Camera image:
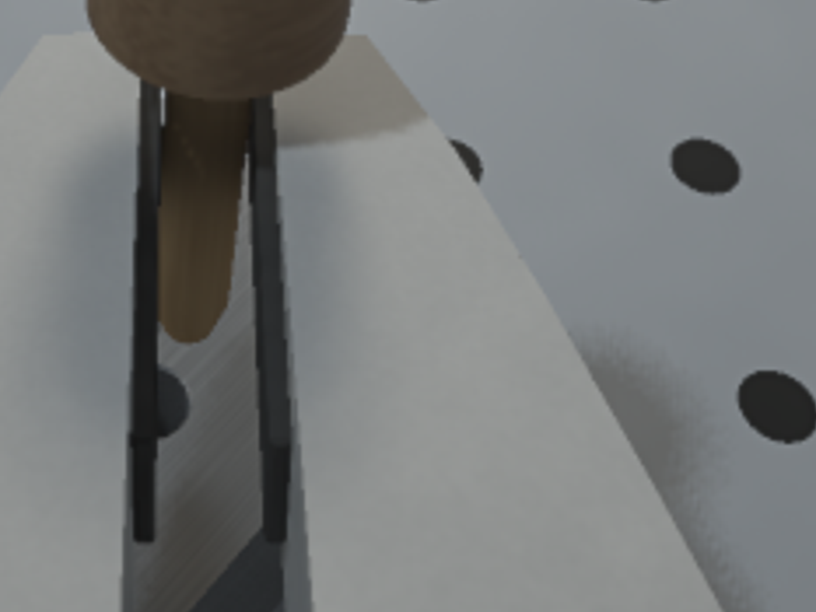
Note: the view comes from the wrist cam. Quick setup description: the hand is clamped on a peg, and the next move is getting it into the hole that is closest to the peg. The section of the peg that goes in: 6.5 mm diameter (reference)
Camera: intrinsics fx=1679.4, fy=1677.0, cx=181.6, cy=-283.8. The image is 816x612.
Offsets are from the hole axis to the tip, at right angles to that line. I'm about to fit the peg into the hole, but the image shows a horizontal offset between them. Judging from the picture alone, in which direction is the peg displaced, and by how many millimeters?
Right, 3.3 mm.
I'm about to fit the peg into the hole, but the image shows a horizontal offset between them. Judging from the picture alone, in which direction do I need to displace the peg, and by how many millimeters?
Left, 3.3 mm.
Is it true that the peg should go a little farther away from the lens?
Yes
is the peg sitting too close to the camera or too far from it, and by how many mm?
too close to the camera, 1.5 mm
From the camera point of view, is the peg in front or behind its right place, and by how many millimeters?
In front, 1.5 mm
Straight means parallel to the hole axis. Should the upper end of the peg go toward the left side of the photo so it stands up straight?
Yes
